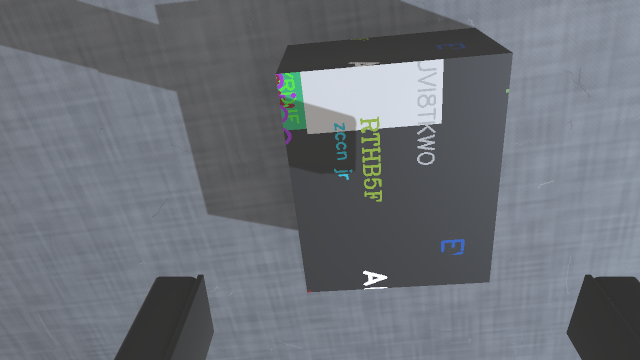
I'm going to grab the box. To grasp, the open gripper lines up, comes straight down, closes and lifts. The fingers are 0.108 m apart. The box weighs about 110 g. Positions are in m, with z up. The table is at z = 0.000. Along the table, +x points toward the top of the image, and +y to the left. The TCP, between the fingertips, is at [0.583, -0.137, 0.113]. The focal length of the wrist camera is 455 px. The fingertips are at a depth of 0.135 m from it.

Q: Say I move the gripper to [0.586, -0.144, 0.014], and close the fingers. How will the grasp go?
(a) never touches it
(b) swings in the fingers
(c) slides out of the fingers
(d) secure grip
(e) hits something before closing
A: d

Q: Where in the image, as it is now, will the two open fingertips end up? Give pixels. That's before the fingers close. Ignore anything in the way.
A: [272, 153] and [496, 151]

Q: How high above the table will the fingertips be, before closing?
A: 0.014 m

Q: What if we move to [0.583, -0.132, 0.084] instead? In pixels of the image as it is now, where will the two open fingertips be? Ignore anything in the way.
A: [214, 245] and [521, 244]

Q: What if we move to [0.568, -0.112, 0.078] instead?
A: [171, 264] and [453, 264]

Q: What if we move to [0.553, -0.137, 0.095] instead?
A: [230, 328] and [529, 329]

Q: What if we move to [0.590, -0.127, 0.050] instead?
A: [220, 182] and [482, 180]

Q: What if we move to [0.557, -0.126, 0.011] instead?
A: [241, 200] and [448, 199]

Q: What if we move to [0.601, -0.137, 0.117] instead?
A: [198, 262] and [599, 262]
